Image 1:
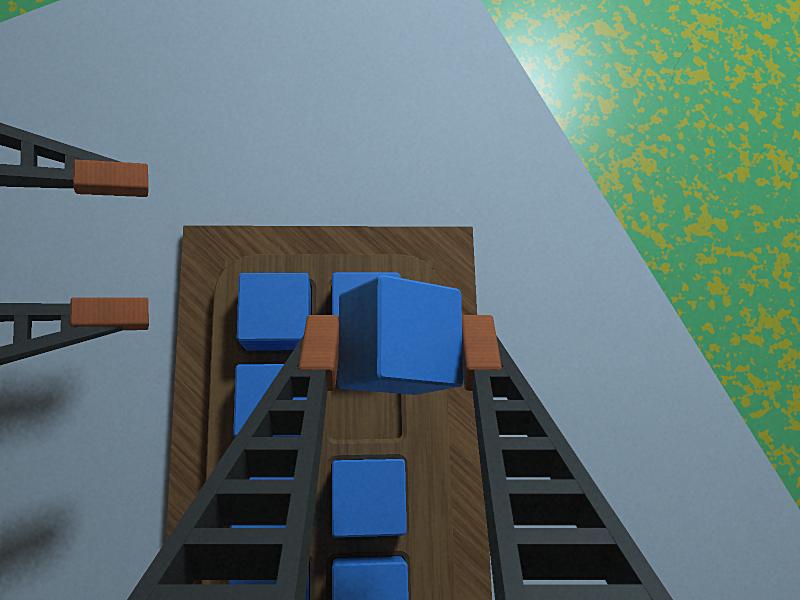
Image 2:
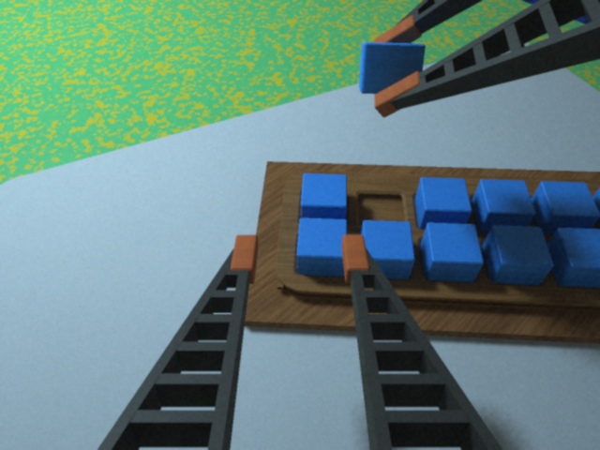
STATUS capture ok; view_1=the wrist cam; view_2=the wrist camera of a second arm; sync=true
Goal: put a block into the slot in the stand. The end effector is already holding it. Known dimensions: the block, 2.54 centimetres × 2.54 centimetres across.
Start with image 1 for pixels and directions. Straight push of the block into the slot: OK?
No. Swing the block's rear end 29.1° to the left, pivoting on its lower end. Shift the block 0.7 mm to the left and 6.9 mm toward the bottom of the picture. Then push it straight in.
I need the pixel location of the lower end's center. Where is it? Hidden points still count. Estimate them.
[378, 344]
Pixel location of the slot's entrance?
[366, 403]
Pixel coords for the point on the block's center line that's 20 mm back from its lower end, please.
[421, 331]
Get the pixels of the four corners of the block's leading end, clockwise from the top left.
[340, 295], [415, 307], [416, 392], [338, 386]
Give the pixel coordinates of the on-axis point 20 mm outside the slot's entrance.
[368, 396]
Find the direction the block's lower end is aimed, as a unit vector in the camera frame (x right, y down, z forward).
[-0.55, 0.21, 0.81]
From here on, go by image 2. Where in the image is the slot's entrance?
[381, 209]
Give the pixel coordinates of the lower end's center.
[387, 91]
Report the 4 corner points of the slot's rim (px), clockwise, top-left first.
[358, 191], [402, 193], [405, 227], [359, 225]
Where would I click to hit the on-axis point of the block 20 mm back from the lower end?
[391, 44]
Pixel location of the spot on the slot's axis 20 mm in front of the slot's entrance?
[385, 185]
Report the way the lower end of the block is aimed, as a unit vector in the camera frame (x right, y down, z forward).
[-0.02, 0.93, 0.38]
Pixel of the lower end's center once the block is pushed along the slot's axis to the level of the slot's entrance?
[369, 207]
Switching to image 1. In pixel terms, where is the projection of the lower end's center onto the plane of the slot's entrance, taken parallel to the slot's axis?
[368, 384]
